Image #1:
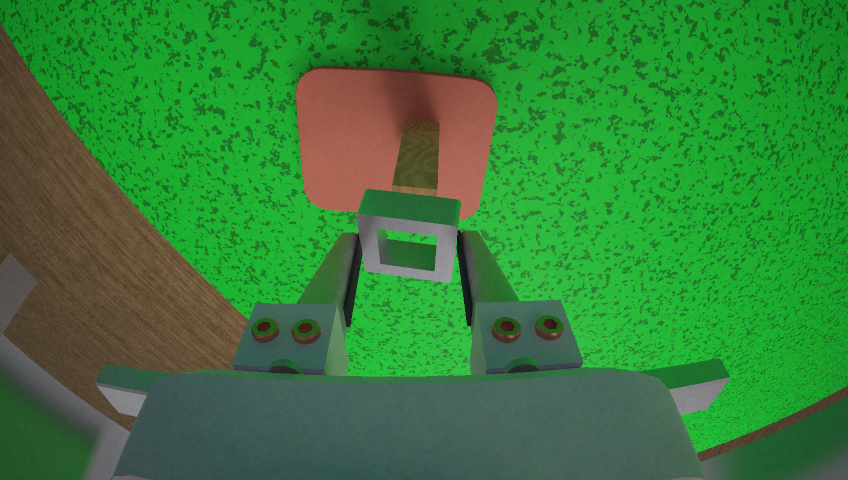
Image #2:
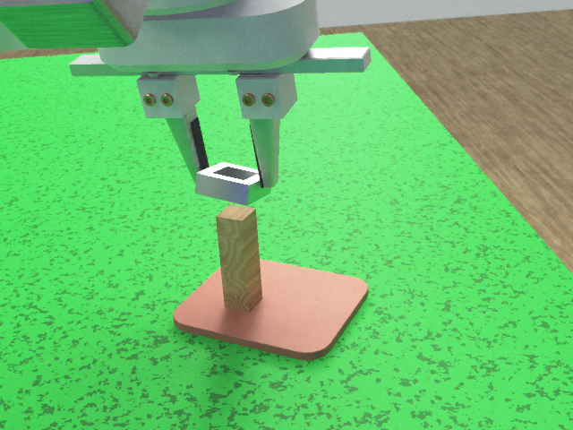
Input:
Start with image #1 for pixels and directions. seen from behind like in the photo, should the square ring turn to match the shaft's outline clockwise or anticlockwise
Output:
clockwise
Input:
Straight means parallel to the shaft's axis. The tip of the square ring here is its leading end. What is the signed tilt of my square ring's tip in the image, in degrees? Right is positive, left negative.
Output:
4.8°
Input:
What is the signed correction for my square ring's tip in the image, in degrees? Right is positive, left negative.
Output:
-4.8°
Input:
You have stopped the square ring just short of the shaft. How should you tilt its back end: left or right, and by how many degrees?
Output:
Right, 4.8°
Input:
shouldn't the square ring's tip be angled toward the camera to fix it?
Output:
no
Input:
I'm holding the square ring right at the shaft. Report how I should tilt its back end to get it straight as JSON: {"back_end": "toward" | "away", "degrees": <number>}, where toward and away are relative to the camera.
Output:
{"back_end": "toward", "degrees": 11.5}
